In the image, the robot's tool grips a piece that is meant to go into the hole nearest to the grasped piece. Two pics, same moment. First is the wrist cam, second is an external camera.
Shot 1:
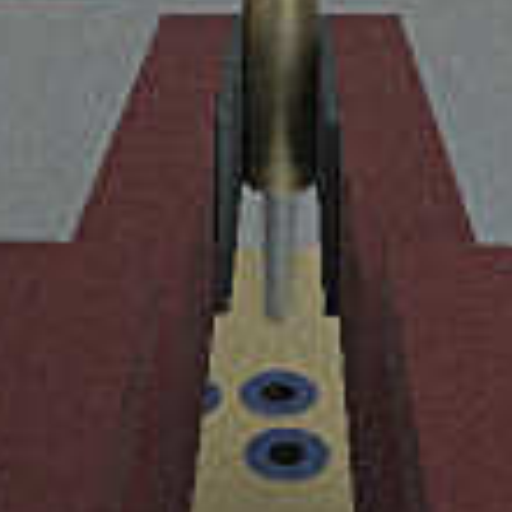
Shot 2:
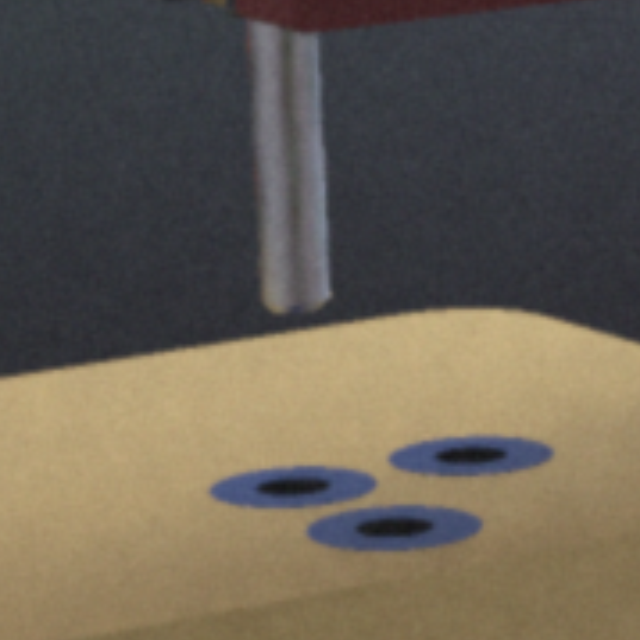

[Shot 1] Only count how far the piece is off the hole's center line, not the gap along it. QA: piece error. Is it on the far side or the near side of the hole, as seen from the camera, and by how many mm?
Near side, 1 mm
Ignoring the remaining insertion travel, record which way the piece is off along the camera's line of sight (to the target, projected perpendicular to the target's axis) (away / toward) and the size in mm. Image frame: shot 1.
Toward, 1 mm
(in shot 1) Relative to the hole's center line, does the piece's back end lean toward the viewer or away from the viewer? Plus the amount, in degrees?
1° away
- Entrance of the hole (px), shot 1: (278, 393)
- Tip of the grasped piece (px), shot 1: (279, 317)
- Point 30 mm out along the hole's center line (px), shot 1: (279, 167)
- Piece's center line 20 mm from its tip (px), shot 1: (279, 164)
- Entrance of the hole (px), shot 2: (293, 487)
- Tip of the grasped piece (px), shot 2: (296, 308)
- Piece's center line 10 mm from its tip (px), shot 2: (287, 136)
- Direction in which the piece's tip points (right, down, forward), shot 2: [0.07, 0.93, 0.36]
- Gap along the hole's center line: 11 mm
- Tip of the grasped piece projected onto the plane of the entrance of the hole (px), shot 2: (303, 485)
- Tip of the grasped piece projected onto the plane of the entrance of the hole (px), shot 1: (278, 396)
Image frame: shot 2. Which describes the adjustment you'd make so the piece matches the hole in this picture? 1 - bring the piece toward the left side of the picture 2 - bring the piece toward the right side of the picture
1
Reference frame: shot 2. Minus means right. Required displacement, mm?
1 mm
